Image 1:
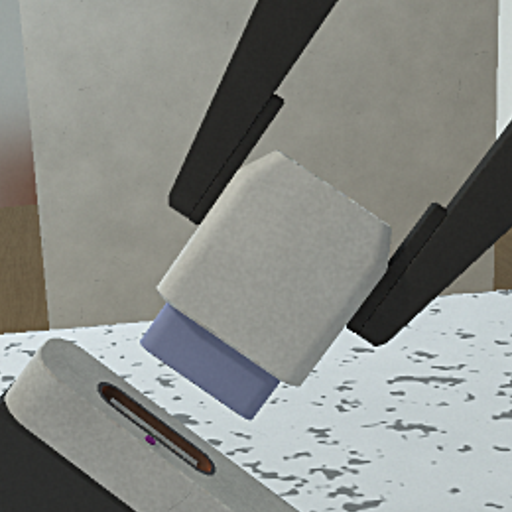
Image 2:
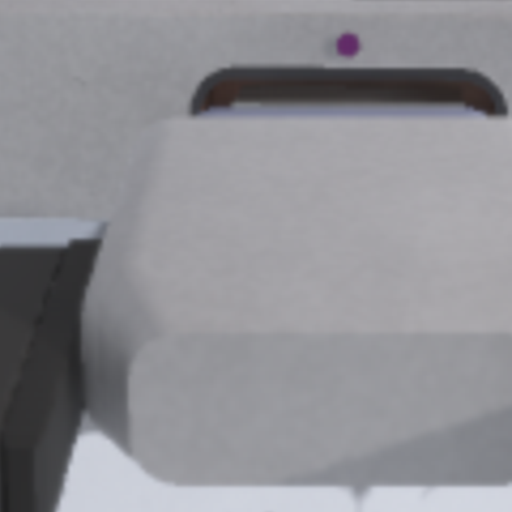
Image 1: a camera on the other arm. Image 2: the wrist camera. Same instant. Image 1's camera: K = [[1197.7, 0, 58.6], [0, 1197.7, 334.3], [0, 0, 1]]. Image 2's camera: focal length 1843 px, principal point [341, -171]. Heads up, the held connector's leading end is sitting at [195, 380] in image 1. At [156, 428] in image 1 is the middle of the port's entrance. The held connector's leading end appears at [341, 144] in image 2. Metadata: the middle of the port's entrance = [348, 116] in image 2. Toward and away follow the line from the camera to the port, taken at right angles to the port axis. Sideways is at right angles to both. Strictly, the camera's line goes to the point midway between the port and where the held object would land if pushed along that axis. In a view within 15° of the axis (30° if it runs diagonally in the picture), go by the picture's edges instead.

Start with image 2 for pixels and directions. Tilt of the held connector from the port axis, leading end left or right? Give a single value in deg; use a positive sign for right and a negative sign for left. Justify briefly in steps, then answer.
Leading end at [341, 144]
30 mm back along its center line: [341, 324]
If it were straight, that would be at [321, 246]
The difference has a component of 19.6 px right
At about 16.96 px/mm, that's 19.6 / 16.96 = 1.2 mm
Its tail end leans asin(1.2 / 30) = 2° that way, so its leading end points left
Answer: -2
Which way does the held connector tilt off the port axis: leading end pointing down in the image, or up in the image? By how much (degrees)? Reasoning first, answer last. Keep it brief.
Leading end at [341, 144]
30 mm back along its center line: [341, 324]
If it were straight, that would be at [321, 246]
The difference has a component of 79.7 px down in the image
At about 16.85 px/mm, that's 79.7 / 16.85 = 4.7 mm
Its tail end leans asin(4.7 / 30) = 9° that way, so its leading end points up in the image
Answer: Up, 9°
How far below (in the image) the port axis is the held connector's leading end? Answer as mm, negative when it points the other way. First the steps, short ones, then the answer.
Leading end at [341, 144], port at [348, 116]
Gap along the axis ≈ 11.8 mm
Pushed straight in, it lands at [346, 115]
Its miss has a component of 1.2 px up in the image
Scale that way ≈ 12.22 px/mm
Offset = 1.2 / 12.22 = 0.1 mm
Answer: -0.1
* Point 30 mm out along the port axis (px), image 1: [258, 301]
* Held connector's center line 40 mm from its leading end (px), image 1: [333, 189]
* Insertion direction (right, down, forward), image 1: [-0.54, 0.74, 0.40]
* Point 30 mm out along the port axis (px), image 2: [331, 202]
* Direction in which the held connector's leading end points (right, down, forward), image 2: [0.00, -0.19, 0.98]
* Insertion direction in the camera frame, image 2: [0.04, -0.03, 1.00]
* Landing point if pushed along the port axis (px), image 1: [156, 428]
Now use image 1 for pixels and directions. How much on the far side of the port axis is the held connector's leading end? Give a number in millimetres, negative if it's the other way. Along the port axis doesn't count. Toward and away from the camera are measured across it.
-0.1
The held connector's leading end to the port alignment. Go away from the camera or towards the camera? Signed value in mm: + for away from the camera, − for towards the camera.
0.1
